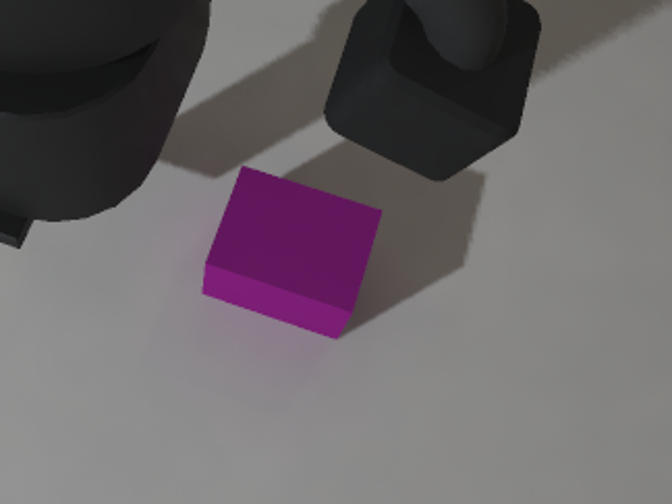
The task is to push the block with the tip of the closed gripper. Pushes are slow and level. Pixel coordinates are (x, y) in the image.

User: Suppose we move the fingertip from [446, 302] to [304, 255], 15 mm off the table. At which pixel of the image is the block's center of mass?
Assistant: [289, 253]

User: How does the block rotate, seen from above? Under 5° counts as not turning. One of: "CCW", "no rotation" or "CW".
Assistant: no rotation
